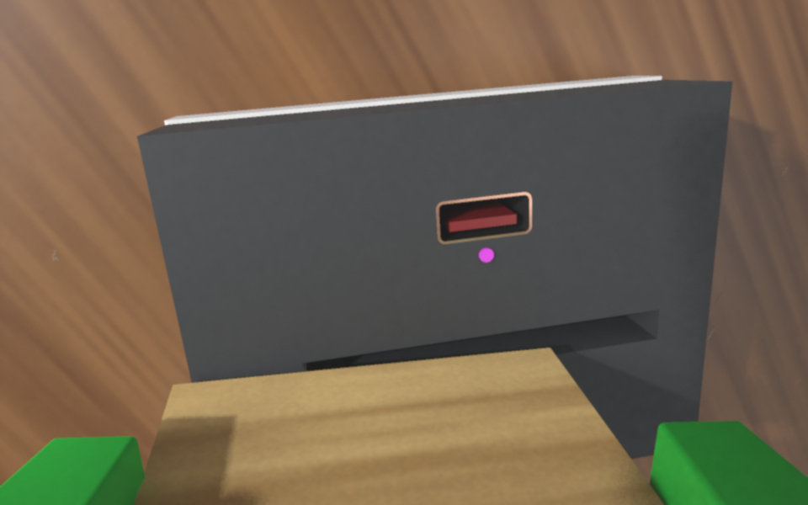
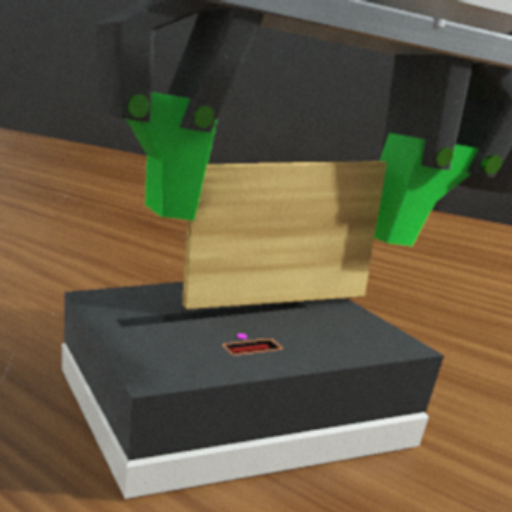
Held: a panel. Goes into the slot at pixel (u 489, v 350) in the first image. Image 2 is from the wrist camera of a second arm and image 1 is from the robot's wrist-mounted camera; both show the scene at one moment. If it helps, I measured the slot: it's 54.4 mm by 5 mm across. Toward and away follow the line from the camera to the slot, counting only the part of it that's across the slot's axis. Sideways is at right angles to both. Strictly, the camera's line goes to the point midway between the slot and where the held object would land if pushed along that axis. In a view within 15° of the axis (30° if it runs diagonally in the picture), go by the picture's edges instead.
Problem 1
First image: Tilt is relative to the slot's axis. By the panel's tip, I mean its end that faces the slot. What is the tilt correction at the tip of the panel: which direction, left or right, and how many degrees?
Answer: Left, 2°
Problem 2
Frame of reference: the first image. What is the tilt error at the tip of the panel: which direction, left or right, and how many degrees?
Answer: Right, 2°
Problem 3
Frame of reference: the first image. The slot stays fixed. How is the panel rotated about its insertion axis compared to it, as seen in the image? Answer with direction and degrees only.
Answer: clockwise 3 degrees
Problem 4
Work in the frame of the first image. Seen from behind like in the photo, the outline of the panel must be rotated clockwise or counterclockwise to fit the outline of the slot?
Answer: counterclockwise
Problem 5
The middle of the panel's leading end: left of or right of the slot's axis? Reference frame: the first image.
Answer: Left
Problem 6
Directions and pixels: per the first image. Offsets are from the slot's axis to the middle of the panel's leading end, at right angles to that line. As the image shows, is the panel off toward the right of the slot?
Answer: No
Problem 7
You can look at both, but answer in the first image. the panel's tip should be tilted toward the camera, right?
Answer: no
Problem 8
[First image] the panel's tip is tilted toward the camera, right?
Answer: yes
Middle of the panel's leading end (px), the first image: [371, 374]
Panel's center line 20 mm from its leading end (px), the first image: [392, 482]
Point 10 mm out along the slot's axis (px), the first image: [512, 385]
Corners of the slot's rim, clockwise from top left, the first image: [302, 363], [659, 309], [657, 338], [306, 393]
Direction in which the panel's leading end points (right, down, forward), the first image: [-0.17, -0.40, 0.90]
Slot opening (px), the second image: [214, 313]
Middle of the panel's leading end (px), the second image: [275, 300]
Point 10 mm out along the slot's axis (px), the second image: [219, 278]
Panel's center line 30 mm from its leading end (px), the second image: [288, 188]
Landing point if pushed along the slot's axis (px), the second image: [274, 307]
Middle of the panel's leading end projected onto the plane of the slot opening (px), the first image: [369, 367]
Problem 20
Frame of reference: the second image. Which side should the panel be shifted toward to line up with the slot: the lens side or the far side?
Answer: the lens side
